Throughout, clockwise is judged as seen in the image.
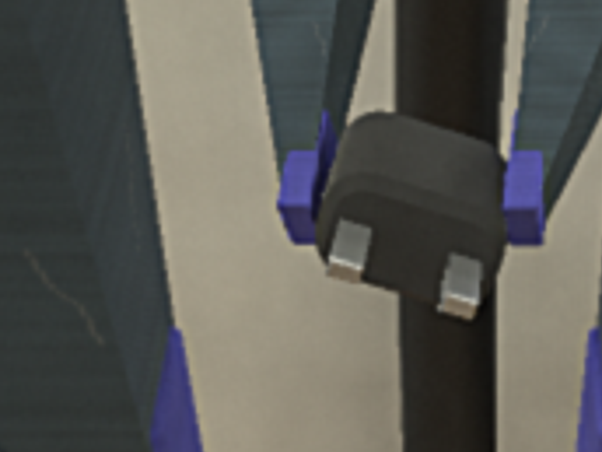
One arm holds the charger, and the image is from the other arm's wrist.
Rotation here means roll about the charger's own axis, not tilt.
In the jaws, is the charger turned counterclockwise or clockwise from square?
Clockwise
